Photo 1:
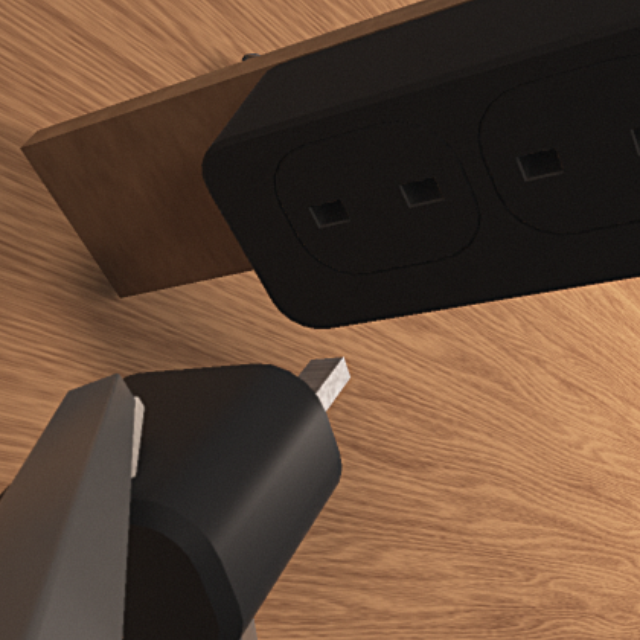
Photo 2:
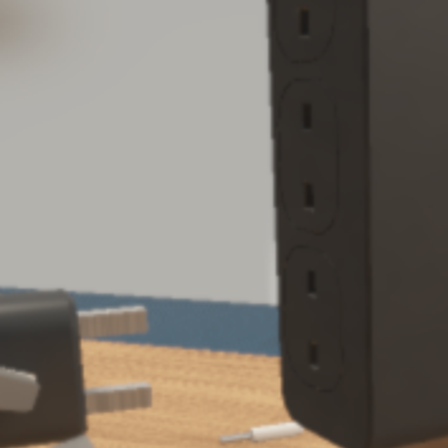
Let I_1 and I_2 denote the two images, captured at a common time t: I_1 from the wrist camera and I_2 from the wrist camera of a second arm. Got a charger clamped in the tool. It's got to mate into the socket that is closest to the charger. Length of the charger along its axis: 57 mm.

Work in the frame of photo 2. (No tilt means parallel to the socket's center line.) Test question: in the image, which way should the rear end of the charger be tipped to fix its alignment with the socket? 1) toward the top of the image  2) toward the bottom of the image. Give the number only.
2
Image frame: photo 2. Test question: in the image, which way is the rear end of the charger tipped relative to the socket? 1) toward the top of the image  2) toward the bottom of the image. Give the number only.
1
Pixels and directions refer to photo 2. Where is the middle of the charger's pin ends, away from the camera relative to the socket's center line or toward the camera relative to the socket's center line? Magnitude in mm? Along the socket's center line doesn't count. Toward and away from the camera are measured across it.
0.9 mm away
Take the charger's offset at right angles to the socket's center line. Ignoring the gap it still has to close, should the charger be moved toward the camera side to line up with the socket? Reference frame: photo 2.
Yes
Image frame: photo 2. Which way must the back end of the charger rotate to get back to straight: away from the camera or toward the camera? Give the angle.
Toward the camera, 11.6°
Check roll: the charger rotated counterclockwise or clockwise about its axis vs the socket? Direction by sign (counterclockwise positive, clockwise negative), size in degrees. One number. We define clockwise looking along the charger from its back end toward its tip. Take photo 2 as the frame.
-3.9
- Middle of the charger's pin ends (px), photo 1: (276, 371)
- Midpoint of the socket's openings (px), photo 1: (374, 203)
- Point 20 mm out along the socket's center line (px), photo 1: (346, 259)
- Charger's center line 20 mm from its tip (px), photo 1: (224, 433)
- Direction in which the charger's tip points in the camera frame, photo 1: [0.40, -0.45, 0.80]
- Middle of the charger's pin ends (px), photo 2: (148, 357)
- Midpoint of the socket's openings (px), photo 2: (311, 319)
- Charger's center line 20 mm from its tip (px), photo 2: (75, 364)
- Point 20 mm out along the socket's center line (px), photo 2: (251, 328)
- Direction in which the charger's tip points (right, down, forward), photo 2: [0.96, -0.11, 0.26]
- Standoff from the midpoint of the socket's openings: 52.1 mm
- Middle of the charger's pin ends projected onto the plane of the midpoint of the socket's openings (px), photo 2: (312, 331)
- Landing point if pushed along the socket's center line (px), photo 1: (359, 207)
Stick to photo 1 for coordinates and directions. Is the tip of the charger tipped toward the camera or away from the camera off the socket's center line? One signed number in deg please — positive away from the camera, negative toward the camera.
8.5
